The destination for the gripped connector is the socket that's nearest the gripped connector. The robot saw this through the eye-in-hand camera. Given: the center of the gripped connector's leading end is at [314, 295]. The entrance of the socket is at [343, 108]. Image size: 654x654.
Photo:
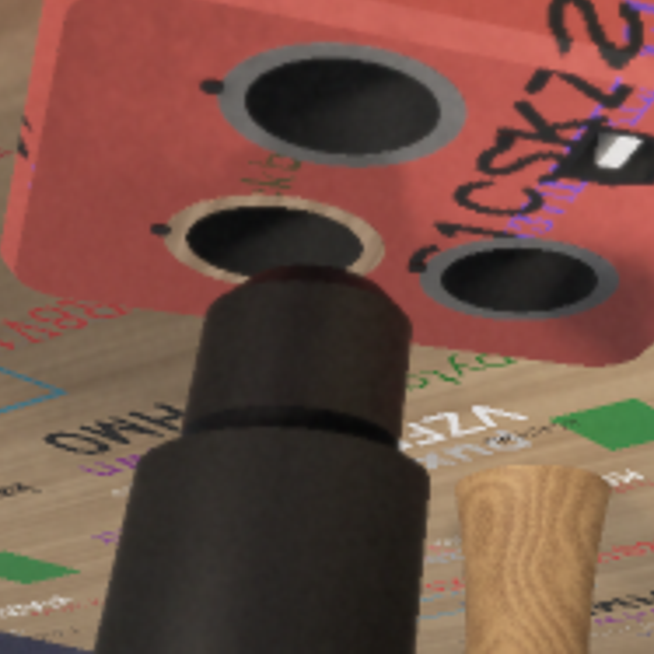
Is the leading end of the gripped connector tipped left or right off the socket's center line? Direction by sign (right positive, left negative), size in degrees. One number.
1
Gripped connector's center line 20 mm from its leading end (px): [271, 569]
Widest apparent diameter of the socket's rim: 196 px
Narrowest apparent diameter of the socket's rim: 96 px
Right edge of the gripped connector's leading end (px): [385, 301]
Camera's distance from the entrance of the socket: 12.8 cm

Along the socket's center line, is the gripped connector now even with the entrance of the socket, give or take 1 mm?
No
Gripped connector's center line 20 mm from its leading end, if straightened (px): [273, 571]
